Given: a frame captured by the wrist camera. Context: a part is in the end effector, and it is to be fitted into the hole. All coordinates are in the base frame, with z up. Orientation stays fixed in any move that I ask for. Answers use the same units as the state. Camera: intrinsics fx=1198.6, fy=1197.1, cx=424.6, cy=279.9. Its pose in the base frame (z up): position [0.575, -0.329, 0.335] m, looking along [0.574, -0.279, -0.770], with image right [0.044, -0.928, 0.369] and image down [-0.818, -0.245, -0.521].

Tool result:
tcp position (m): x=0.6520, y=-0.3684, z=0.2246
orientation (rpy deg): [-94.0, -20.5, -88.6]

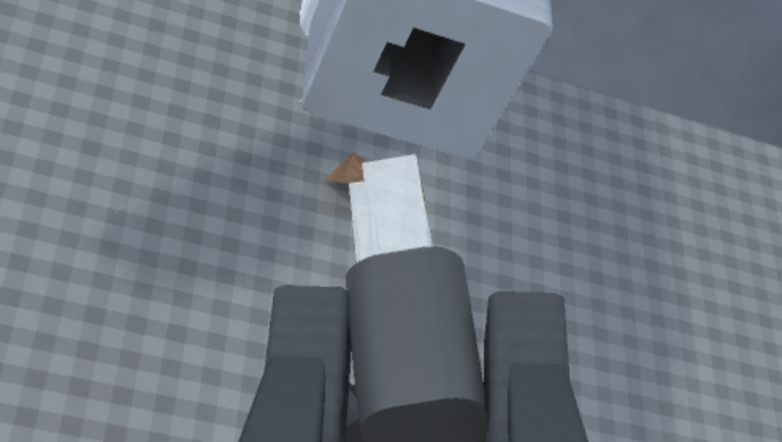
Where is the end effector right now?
x=0.6520, y=-0.3684, z=0.2246
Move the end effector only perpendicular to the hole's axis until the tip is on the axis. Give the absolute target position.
x=0.6527, y=-0.3678, z=0.2345
